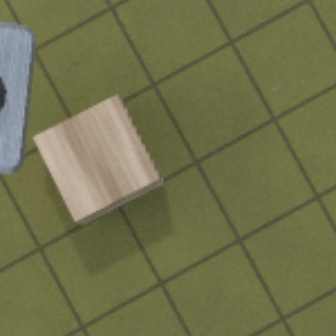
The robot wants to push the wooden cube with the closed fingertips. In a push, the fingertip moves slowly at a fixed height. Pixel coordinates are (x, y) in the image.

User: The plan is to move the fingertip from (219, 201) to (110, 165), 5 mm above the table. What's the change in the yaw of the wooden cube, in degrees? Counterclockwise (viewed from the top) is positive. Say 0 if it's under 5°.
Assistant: 0
